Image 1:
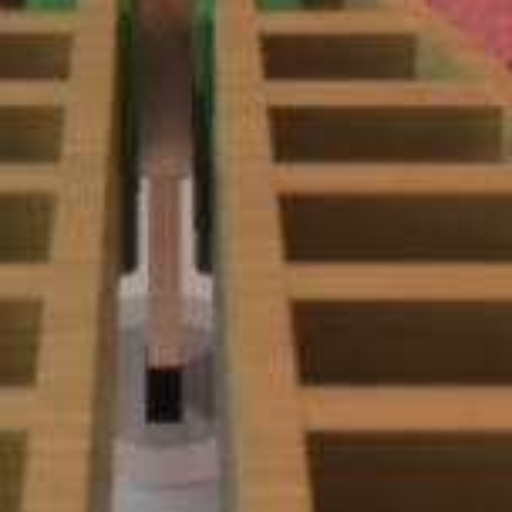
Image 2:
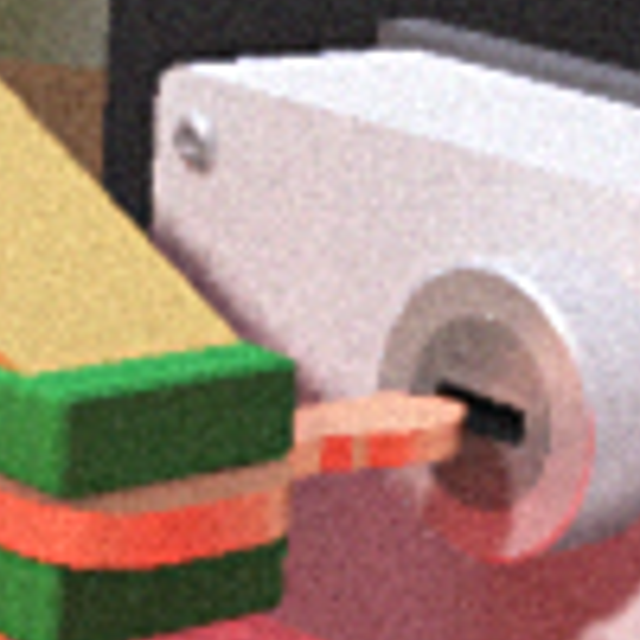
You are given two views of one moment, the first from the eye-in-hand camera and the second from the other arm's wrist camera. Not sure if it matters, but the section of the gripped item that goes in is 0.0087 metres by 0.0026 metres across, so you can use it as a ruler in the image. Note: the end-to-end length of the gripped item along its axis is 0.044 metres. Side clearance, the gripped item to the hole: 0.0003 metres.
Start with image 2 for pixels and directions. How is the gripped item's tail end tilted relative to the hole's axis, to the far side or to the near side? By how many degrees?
0°
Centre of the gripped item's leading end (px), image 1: (163, 355)
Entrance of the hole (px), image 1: (163, 382)
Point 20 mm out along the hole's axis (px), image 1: (164, 182)
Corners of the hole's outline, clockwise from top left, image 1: (145, 343), (182, 343), (183, 423), (144, 423)
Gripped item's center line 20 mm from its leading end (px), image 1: (165, 152)
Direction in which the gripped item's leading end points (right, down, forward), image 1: [-0.01, 0.91, 0.41]
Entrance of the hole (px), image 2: (479, 414)
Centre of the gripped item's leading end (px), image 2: (451, 419)
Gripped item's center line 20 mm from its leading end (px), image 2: (250, 457)
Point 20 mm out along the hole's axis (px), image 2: (283, 451)
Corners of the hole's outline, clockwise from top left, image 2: (437, 379), (526, 409), (522, 450), (434, 419)
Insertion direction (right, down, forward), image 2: [0.67, -0.22, 0.71]
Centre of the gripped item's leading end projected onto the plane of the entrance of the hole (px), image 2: (479, 414)
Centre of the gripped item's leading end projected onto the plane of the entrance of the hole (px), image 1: (163, 383)
